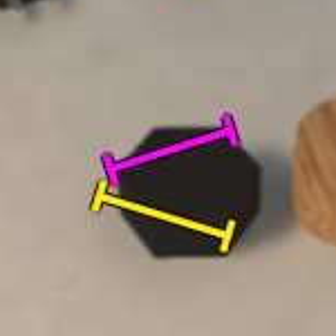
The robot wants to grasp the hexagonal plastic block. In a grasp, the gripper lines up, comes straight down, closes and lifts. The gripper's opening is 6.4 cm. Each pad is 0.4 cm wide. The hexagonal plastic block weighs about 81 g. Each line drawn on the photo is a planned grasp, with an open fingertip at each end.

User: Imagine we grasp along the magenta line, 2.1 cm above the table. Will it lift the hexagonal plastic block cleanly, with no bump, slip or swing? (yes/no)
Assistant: no
